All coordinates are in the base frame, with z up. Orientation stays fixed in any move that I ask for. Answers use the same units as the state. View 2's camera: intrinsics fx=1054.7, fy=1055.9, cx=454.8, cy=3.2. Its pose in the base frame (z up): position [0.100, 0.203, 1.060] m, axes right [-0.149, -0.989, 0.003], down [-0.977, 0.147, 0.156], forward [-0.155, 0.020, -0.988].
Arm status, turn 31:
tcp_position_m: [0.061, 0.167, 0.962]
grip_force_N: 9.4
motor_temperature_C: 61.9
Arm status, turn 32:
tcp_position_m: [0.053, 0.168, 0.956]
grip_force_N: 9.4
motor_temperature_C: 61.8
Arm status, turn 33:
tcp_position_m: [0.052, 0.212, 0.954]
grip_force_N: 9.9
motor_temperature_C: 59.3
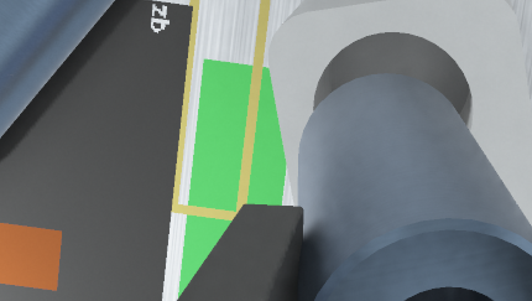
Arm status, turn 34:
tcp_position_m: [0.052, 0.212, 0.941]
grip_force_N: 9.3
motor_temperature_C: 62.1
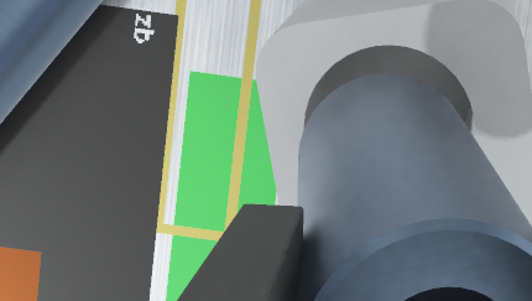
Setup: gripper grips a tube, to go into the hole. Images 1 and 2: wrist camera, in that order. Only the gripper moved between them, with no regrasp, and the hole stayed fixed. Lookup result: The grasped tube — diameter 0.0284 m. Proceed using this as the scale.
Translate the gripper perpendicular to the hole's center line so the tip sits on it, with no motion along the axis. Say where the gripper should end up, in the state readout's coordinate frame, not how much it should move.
[0.054, 0.212, 0.941]

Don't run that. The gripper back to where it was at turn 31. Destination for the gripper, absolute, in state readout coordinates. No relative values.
[0.061, 0.167, 0.962]
